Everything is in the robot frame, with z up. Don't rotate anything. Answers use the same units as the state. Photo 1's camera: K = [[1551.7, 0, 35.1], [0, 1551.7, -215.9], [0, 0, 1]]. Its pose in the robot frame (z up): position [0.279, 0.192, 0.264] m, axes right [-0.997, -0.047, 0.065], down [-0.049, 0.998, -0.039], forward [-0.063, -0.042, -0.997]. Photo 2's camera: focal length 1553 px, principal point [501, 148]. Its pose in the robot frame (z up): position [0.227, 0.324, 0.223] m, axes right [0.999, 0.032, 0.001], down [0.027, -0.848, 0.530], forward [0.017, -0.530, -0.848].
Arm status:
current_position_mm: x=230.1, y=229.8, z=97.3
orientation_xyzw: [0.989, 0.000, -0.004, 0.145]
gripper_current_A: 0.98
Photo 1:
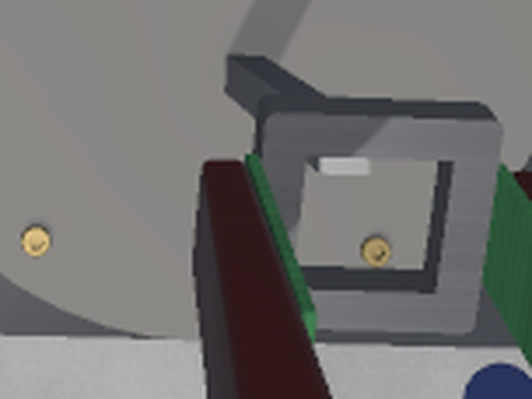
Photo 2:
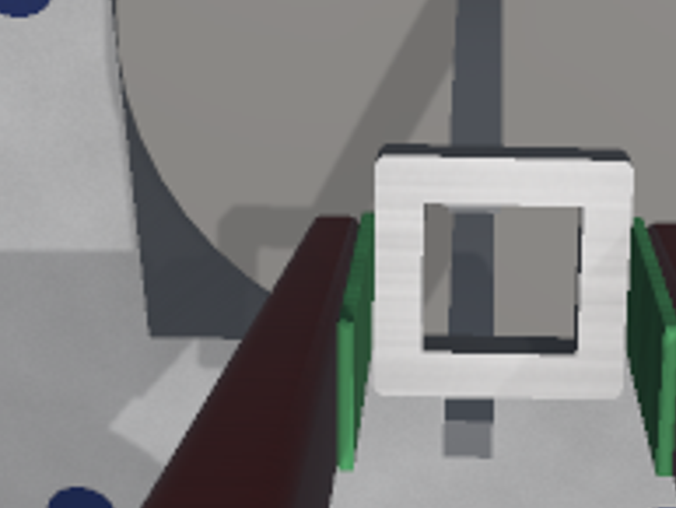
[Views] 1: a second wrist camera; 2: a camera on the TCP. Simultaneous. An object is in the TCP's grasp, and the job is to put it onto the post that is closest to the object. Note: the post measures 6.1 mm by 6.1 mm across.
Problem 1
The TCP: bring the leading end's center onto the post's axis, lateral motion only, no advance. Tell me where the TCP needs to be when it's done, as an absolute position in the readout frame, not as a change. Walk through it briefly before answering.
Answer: Now at x=230.1, y=229.8, z=97.3
Move by x=-2.8, y=-2.6, z=0.0
x: 230.1 - 2.8 = 227.3
y: 229.8 - 2.6 = 227.2
z: 97.3 + 0.0 = 97.3
Answer: x=227.3, y=227.2, z=97.3
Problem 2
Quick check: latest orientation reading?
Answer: [0.989, 0.000, -0.004, 0.145]
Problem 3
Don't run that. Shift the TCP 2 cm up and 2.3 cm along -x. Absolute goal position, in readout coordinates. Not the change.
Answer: x=207.1, y=229.8, z=117.3
